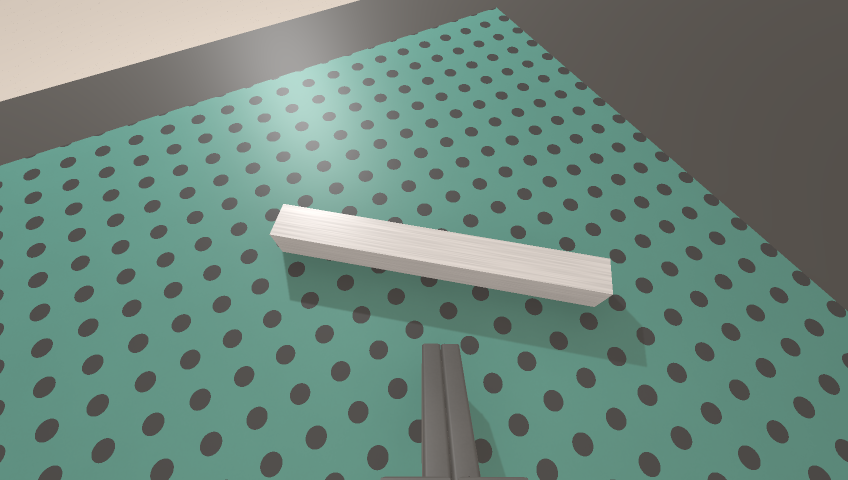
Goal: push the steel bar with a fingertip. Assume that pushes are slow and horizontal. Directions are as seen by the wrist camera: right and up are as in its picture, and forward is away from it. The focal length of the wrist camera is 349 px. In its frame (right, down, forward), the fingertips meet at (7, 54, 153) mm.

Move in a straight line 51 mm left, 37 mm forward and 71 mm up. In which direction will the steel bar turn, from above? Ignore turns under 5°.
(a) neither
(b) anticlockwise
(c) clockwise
c
